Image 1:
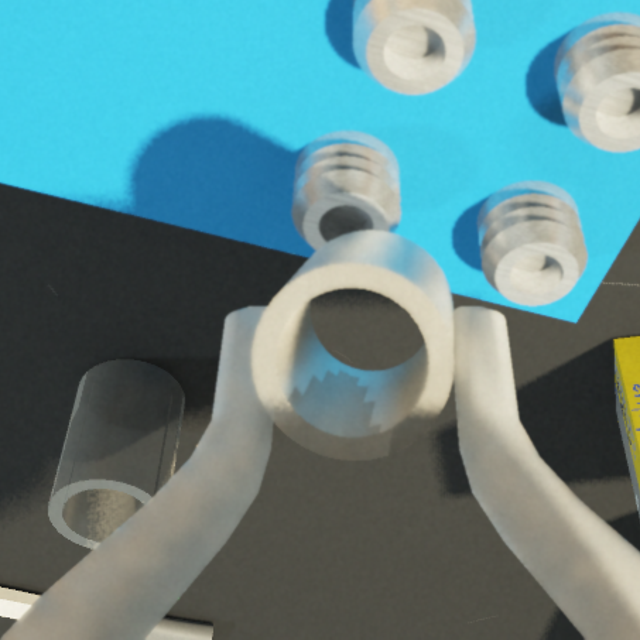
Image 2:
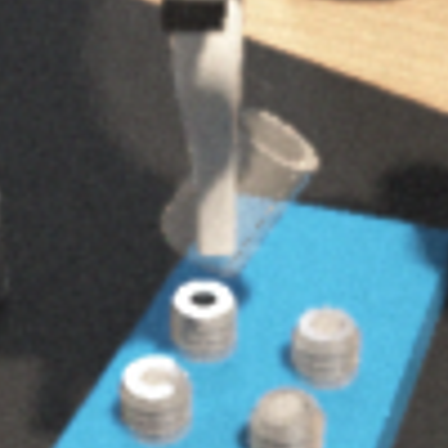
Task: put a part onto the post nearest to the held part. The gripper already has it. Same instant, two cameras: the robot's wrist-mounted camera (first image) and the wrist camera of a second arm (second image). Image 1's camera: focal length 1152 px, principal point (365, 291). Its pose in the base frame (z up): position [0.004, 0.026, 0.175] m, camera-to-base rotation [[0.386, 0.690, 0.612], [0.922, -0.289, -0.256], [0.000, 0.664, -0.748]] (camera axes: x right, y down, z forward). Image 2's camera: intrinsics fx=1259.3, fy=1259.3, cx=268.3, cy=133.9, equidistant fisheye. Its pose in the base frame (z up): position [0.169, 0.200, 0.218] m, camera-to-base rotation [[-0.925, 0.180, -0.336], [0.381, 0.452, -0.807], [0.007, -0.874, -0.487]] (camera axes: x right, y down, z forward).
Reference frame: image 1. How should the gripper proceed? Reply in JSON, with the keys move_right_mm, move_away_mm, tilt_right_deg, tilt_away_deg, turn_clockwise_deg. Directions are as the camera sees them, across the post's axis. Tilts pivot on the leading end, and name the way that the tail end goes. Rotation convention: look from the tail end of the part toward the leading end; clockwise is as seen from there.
{"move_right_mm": -3.5, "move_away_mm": 0.2, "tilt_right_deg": 5, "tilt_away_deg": 32, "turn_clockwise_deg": 0}
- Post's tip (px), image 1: (346, 227)
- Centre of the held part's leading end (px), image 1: (371, 310)
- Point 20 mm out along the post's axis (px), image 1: (344, 325)
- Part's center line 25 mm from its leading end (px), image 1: (355, 353)
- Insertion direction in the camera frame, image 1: [0.00, -0.66, 0.75]
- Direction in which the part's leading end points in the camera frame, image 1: [0.07, -0.16, 0.98]
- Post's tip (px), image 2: (203, 299)
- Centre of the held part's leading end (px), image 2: (201, 243)
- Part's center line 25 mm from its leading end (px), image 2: (264, 154)
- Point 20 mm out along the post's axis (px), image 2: (201, 224)
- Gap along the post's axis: 0.017 m
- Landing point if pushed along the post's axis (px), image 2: (203, 308)
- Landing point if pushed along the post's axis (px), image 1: (371, 226)
